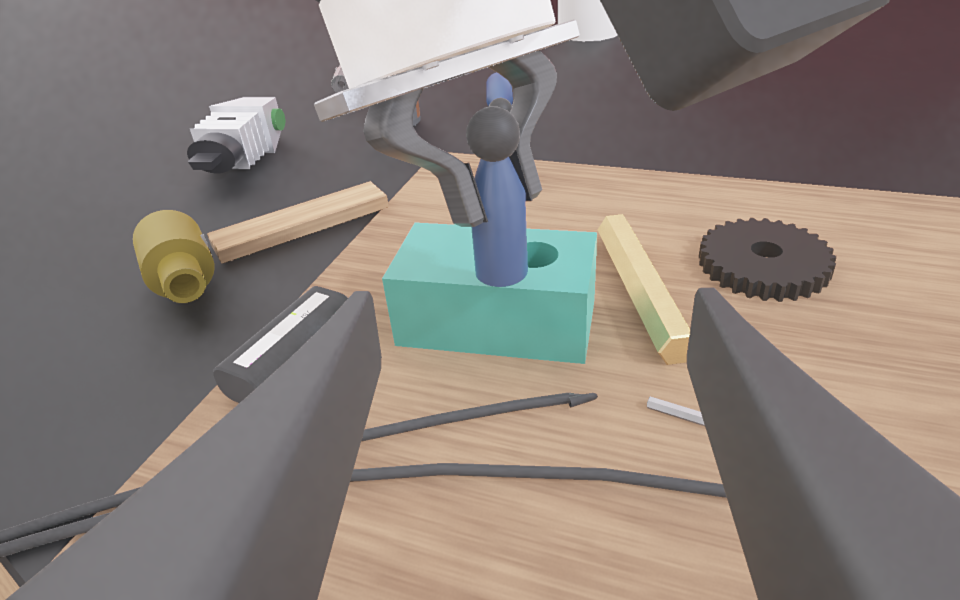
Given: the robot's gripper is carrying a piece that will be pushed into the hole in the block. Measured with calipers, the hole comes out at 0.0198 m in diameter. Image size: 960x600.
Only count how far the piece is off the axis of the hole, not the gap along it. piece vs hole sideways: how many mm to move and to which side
13.1 mm, right

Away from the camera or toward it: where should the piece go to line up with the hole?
Away from it

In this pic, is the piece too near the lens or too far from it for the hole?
Too near
